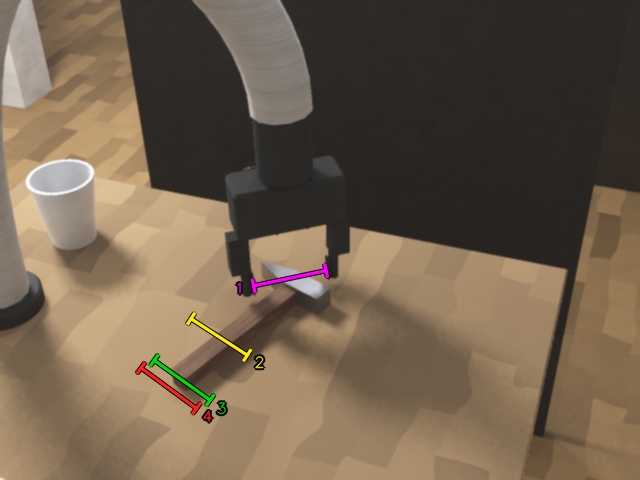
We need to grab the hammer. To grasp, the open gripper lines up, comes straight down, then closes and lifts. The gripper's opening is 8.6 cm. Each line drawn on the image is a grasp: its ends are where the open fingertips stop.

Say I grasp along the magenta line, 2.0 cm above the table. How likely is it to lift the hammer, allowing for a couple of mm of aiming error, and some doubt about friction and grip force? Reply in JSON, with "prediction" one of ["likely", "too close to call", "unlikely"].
{"prediction": "likely"}
